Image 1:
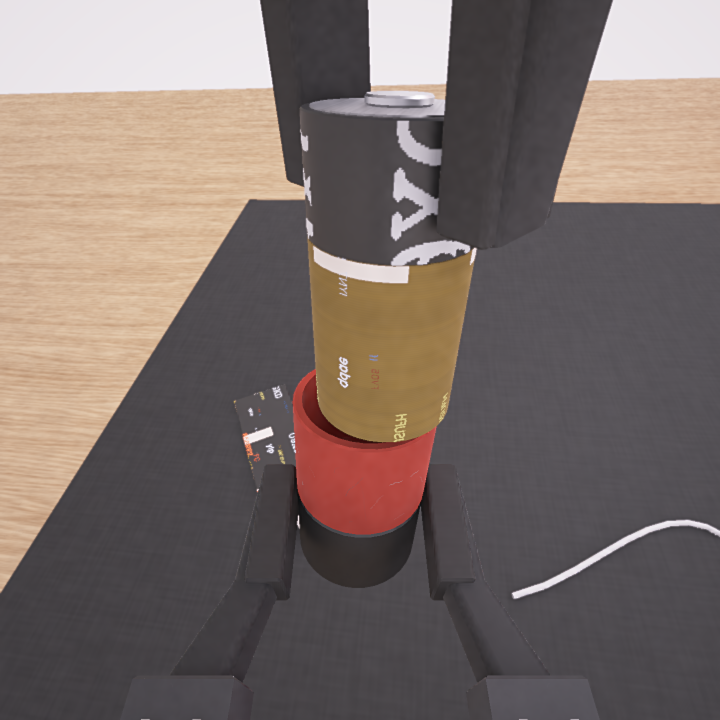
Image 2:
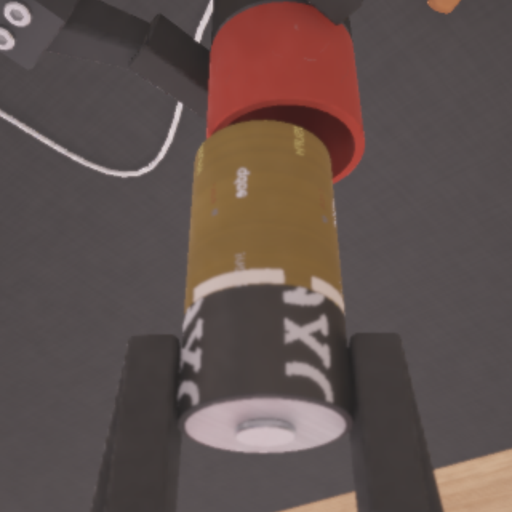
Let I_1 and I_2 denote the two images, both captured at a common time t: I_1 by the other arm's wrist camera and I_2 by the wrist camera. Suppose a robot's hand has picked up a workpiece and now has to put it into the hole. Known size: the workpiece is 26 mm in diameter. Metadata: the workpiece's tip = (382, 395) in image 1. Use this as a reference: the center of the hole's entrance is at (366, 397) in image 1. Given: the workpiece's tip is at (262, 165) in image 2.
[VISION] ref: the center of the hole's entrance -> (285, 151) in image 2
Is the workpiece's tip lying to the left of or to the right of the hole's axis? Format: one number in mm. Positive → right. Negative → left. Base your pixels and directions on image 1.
3.3
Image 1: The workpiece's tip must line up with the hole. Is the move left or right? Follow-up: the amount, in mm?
3.3 mm left
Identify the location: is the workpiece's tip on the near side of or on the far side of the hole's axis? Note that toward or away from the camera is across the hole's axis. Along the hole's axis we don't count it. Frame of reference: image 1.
Near side
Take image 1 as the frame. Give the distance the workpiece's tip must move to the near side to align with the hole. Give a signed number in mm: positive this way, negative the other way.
-3.0
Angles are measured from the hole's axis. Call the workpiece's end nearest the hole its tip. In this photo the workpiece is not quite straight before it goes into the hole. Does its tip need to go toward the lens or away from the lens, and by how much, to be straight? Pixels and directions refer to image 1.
Toward the lens, 2°
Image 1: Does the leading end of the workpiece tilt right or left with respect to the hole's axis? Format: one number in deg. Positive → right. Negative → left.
2
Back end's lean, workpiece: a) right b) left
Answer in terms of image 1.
b
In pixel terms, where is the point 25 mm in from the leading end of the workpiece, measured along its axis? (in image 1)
(389, 280)
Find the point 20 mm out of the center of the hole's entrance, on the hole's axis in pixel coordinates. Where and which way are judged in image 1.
(372, 312)
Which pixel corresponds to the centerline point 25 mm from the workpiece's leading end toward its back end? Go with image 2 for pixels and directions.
(263, 279)
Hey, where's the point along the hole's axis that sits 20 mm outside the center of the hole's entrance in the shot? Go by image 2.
(288, 240)
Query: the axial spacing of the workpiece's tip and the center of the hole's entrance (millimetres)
3.2
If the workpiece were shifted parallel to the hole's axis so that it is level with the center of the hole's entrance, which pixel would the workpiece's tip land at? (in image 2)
(262, 152)
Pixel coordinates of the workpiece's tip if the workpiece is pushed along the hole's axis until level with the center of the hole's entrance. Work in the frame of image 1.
(381, 407)
